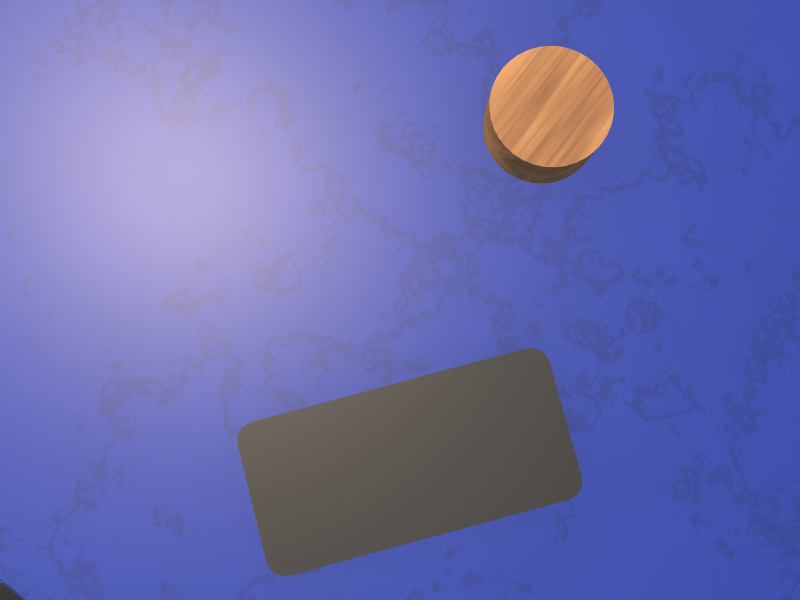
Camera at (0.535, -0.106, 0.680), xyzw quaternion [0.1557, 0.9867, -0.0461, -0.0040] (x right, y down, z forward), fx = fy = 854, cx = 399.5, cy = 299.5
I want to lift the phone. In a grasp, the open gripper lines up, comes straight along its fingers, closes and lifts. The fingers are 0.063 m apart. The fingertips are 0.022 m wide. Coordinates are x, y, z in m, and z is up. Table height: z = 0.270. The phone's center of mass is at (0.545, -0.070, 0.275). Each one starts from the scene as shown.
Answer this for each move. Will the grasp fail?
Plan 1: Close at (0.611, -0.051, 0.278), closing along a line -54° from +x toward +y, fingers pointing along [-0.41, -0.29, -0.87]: Yes.
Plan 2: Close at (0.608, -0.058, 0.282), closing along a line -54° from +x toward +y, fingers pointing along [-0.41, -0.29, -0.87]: Yes.
